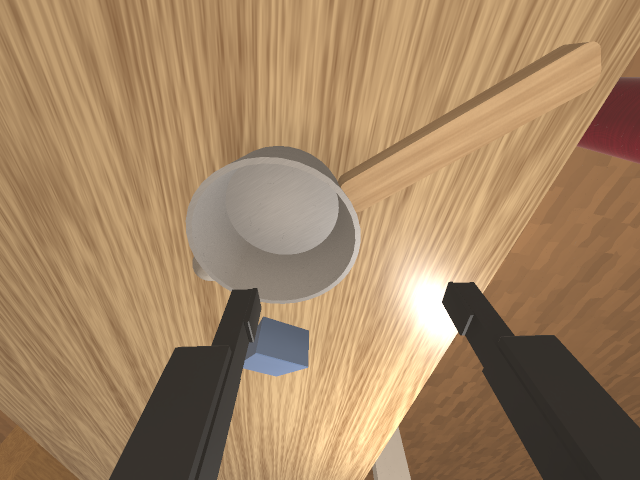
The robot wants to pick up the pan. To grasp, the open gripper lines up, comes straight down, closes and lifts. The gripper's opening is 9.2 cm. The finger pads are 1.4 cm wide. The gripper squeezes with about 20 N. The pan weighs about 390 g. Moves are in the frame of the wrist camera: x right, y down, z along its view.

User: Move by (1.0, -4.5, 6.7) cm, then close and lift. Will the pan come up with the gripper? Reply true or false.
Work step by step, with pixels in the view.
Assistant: Open fingertips: (294, 218) and (415, 215)
Their height above the table: 2.1 cm
Way in: clear.
The fingers overlap it by 3.2 cm from their tips.
Width at the pads: 0.6 cm
Once gripped, the pads press on it about 5° from head-on.
Weight: about 390 g
Center of mass: (293, 212), 4.2 cm horizontally from the middle of where it's gripped
The pads can hold that.
Answer: true

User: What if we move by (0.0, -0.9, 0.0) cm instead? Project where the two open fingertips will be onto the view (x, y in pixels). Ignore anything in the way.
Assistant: (259, 280) and (444, 274)

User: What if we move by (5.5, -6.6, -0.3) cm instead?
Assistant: (371, 163) and (559, 158)
